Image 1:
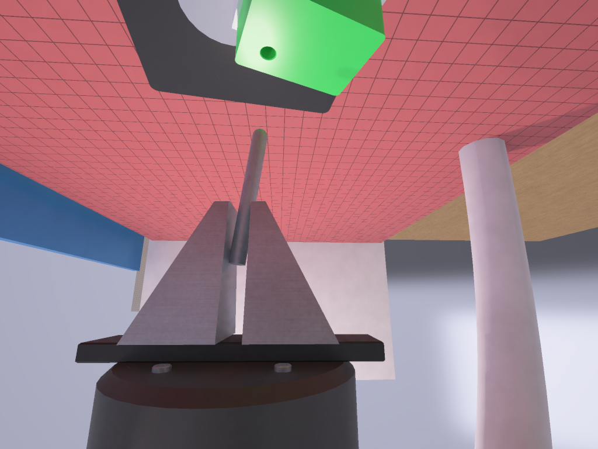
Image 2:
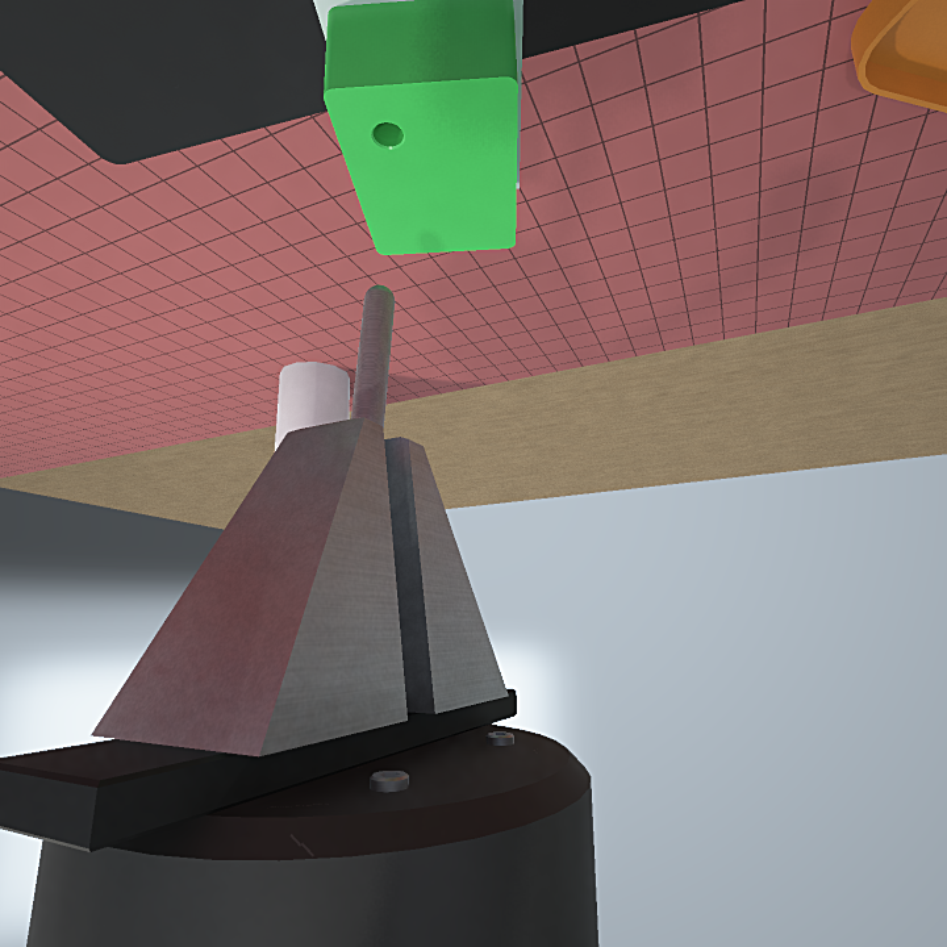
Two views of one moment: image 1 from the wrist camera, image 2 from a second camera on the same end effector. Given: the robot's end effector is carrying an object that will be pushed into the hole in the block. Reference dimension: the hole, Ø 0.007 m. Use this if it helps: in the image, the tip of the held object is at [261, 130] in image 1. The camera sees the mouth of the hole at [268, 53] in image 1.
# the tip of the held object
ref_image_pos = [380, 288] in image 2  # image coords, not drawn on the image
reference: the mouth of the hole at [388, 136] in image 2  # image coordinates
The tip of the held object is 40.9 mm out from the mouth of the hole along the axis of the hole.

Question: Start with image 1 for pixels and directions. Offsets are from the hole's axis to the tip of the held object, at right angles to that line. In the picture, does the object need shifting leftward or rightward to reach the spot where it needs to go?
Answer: It needs shifting rightward.
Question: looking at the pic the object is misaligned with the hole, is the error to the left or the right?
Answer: to the left
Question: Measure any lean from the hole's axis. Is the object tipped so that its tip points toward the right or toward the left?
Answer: Its tip points toward the right.
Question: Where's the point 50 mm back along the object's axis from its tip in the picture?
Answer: [240, 243]
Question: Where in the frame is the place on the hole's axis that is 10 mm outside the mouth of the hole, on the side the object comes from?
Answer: [267, 71]
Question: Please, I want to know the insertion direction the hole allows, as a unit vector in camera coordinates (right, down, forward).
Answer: [0.00, -0.96, 0.27]
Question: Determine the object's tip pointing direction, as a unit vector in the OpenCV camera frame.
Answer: [0.12, -0.95, 0.27]
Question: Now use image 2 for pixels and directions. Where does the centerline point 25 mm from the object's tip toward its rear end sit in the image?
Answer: [370, 392]
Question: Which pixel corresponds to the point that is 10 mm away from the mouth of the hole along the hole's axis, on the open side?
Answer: [387, 172]
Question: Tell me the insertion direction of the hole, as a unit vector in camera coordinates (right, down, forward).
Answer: [-0.02, -0.97, 0.26]
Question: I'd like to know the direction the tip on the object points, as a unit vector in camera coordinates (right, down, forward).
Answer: [0.03, -0.93, 0.37]
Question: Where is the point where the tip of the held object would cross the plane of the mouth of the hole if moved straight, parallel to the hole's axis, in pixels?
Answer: [384, 130]
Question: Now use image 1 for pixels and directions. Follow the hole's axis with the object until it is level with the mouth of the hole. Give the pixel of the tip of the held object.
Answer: [263, 53]
